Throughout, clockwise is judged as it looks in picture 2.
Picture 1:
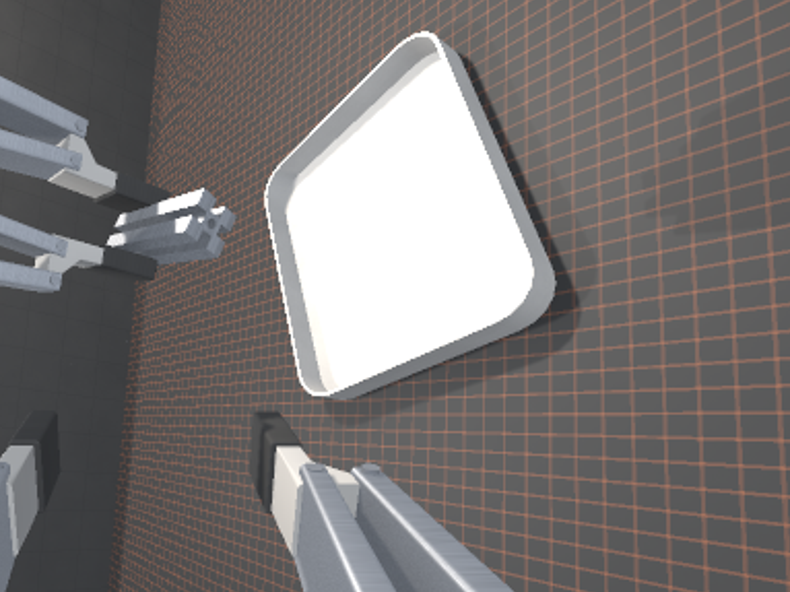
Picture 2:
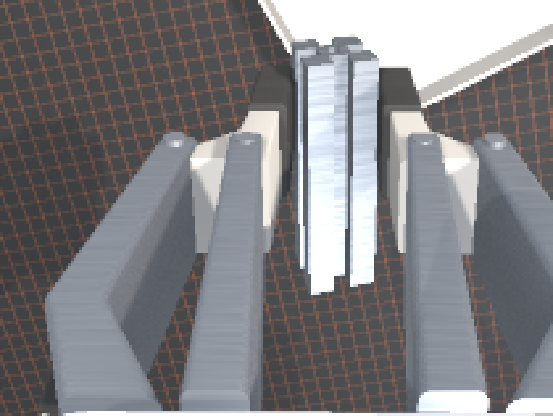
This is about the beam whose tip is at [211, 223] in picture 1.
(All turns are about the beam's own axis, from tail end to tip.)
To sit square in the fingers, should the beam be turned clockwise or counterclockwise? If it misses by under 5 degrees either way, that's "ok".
Clockwise
